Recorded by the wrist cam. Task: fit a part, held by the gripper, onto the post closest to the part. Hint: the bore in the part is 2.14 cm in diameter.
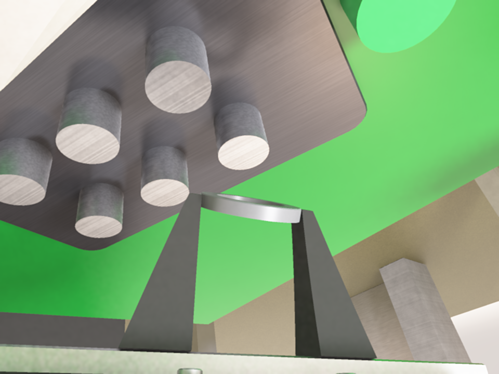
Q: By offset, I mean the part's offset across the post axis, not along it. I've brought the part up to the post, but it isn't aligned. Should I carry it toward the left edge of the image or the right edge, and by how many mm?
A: The right edge, 0.6 mm

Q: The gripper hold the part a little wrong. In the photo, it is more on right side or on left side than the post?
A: Left side

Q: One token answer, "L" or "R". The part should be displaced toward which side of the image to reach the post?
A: R

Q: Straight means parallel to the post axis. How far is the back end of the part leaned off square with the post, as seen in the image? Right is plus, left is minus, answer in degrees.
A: -20.3°

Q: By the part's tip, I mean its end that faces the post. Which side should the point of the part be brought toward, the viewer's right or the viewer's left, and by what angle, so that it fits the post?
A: The viewer's left, 20.3°

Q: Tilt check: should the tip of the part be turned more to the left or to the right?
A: left

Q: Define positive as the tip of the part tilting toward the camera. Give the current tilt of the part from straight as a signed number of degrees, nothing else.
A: 36.2

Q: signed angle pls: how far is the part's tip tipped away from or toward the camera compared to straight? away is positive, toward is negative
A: -36.2°

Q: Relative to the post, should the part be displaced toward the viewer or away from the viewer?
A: Away from the viewer

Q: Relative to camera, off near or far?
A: Near

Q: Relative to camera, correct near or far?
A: Far
